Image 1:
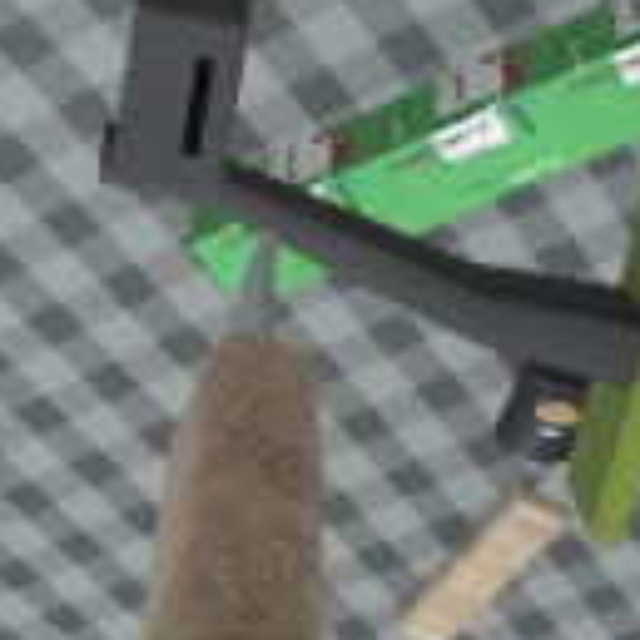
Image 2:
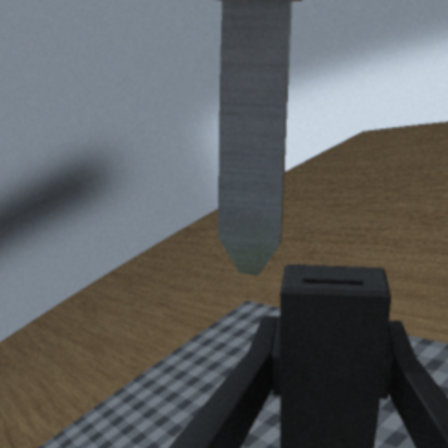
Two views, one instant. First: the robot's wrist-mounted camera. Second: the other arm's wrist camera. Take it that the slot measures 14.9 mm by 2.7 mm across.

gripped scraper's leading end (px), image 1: (254, 258)
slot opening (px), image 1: (198, 107)
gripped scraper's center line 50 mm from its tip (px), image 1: (245, 385)
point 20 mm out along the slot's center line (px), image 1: (197, 146)
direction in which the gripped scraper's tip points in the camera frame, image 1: [0.09, -0.53, 0.84]
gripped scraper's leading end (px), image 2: (249, 273)
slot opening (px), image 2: (333, 281)
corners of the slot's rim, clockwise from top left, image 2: (303, 278), (363, 280), (364, 284), (303, 282)
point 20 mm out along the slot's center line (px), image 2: (337, 202)
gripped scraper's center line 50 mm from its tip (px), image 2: (255, 44)
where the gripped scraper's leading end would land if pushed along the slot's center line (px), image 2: (250, 299)
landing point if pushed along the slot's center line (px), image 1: (253, 243)
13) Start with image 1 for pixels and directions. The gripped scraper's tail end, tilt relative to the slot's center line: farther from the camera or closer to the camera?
closer
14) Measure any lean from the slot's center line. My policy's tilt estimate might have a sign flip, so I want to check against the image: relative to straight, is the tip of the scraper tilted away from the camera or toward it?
The tip is tilted away from the camera.
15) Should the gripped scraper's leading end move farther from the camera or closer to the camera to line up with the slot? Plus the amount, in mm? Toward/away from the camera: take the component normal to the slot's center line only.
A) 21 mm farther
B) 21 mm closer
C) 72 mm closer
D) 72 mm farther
B
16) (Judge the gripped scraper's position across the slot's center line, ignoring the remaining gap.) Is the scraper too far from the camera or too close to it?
Too far from the camera, by 21 mm.
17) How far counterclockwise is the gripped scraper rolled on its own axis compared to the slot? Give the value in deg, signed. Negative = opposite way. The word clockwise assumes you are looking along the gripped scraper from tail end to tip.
-11
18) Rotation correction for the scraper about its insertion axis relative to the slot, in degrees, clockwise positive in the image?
-11
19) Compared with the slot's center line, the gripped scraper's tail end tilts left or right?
left
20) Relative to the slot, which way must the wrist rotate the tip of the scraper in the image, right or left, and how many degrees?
Left, 2 degrees
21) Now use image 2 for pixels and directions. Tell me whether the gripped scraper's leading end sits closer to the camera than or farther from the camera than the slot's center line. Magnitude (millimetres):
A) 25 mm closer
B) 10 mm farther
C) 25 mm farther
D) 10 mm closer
D
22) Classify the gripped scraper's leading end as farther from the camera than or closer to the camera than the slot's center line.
closer
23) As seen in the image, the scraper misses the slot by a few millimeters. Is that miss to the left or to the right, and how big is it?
To the left, 20 mm
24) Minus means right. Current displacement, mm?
20 mm
